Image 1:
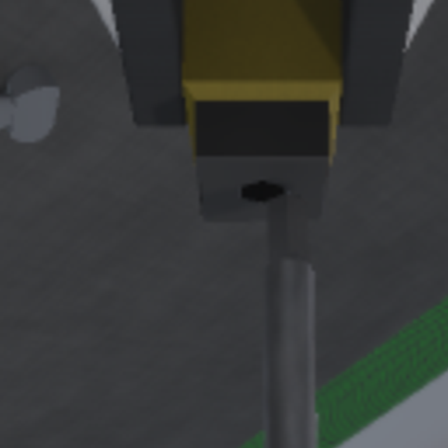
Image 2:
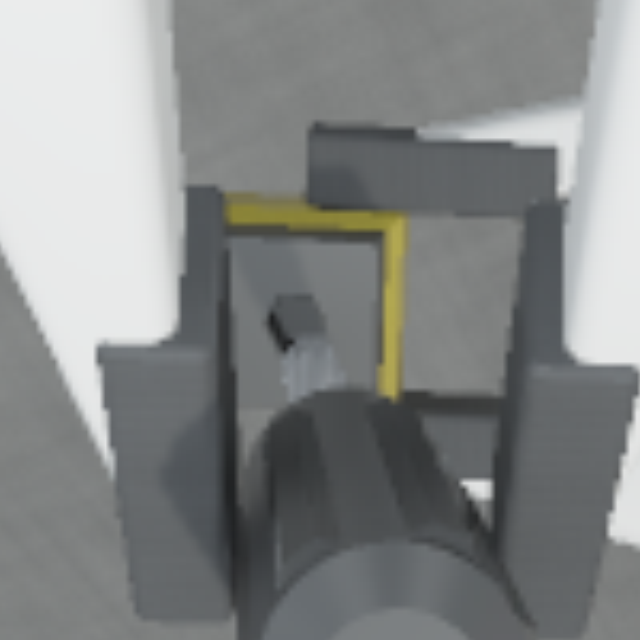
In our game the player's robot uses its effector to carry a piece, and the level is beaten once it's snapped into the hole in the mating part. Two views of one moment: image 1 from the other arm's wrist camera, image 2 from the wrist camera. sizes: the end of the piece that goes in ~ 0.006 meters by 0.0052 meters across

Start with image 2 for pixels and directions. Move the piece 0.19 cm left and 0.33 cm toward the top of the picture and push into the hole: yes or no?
No. Swing the piece's tail end 8.7° left, pivoting on its leading end. Then make that move, and guide it straight in.
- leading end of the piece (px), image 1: (287, 204)
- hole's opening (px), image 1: (262, 192)
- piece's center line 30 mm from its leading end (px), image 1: (290, 416)
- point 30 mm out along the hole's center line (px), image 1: (262, 411)
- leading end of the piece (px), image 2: (311, 362)
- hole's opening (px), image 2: (295, 324)
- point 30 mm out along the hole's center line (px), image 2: (259, 376)
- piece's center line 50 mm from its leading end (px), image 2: (339, 474)
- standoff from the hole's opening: 0.27 cm
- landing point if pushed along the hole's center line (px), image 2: (313, 358)
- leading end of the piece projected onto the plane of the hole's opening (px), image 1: (287, 185)
